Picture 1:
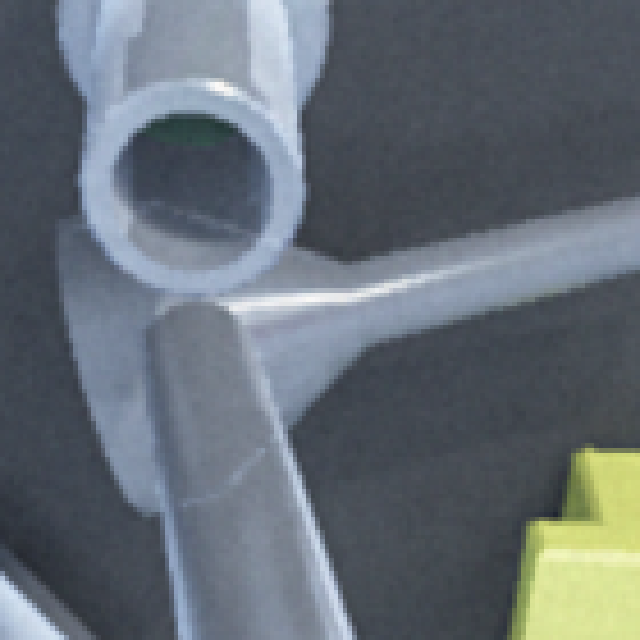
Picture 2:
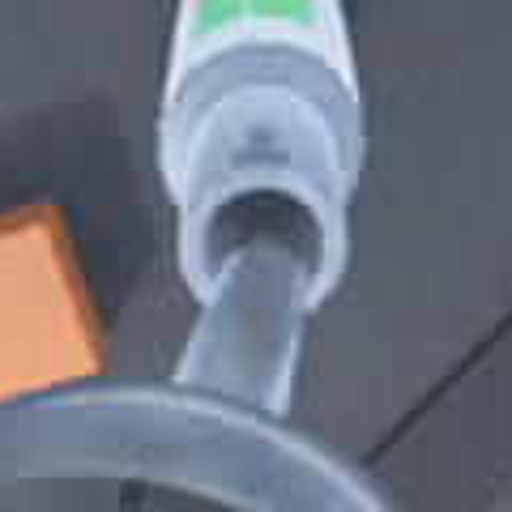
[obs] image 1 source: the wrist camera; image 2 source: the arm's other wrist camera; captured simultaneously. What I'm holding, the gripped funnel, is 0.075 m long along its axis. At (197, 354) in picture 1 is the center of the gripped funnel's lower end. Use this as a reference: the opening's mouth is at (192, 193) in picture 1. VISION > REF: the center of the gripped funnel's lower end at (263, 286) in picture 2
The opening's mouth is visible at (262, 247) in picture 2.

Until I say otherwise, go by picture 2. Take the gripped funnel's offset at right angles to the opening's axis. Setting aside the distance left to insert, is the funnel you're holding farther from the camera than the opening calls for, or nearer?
Nearer

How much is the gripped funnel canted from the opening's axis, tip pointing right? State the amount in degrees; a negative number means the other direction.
6

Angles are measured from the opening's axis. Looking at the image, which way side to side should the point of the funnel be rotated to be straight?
Left

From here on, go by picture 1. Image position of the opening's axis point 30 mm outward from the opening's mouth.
(191, 392)

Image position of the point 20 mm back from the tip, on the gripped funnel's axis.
(234, 509)

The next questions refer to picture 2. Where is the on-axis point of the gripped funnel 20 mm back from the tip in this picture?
(236, 373)

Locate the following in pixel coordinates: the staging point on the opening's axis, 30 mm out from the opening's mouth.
(264, 364)

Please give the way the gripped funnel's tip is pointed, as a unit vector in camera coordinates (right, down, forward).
[0.20, -0.41, 0.89]

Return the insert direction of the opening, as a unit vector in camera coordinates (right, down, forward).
[0.09, -0.42, 0.90]

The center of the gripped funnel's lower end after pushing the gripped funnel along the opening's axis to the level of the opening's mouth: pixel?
(262, 218)

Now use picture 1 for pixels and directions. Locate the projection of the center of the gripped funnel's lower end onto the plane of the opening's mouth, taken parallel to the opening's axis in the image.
(197, 232)
